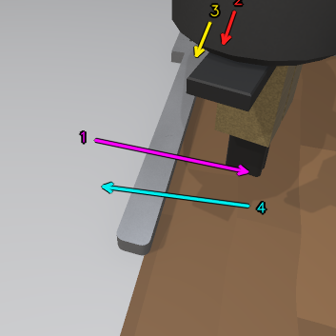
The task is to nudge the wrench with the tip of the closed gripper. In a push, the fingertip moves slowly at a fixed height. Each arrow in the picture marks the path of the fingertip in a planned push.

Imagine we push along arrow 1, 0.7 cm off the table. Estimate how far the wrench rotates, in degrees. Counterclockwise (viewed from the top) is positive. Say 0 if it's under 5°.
32
